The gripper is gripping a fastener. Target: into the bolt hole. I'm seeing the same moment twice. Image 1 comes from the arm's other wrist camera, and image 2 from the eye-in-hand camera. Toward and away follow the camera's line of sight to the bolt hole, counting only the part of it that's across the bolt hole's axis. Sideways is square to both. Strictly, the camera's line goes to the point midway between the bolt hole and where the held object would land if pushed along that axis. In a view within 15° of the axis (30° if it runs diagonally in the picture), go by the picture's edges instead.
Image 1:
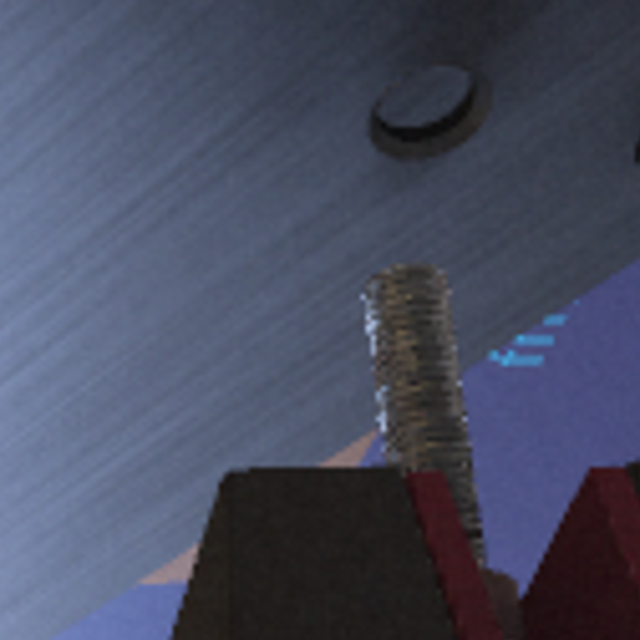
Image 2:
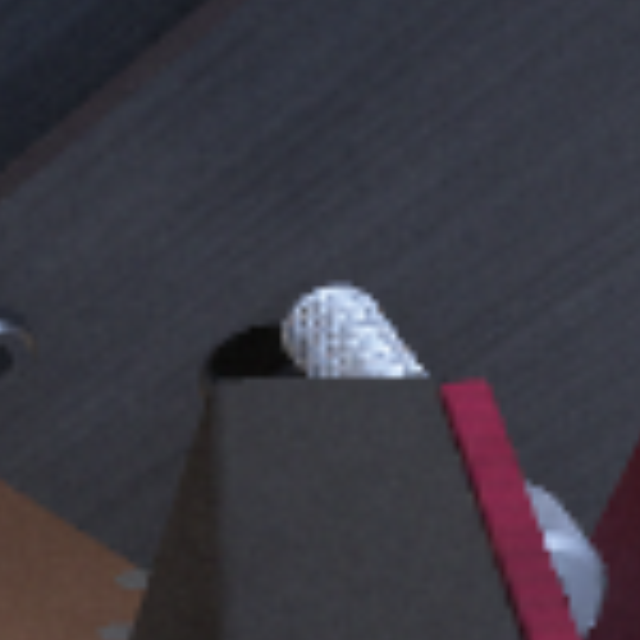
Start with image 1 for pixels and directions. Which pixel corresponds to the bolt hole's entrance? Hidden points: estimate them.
(430, 112)
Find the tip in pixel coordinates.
(404, 283)
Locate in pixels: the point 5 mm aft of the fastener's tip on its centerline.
(416, 369)
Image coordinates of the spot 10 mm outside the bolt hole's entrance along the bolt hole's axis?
(483, 254)
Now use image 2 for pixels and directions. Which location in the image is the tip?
(328, 324)
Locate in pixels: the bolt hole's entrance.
(262, 371)
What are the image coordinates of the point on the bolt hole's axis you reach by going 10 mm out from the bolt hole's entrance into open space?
(312, 531)
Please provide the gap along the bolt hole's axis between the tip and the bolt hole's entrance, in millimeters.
4.4 mm
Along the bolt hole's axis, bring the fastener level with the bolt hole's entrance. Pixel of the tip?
(304, 254)
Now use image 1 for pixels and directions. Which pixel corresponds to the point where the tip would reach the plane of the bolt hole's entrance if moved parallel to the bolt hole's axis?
(383, 222)
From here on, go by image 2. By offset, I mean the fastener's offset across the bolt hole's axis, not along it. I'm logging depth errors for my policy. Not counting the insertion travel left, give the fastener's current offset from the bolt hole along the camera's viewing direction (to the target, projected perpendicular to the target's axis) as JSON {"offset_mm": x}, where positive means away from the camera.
{"offset_mm": -6.1}
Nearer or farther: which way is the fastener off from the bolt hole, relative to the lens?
Nearer
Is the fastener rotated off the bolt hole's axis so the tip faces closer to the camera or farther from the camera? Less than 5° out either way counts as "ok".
farther
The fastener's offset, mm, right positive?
3.2 mm
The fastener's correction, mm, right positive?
-3.2 mm
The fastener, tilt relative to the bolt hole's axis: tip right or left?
left
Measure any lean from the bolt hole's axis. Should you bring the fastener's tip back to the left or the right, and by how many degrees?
The right, 8°
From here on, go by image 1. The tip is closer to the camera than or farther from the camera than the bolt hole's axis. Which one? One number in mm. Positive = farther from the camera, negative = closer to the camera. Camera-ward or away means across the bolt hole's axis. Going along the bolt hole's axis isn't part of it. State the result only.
5.8
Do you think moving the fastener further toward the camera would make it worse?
No
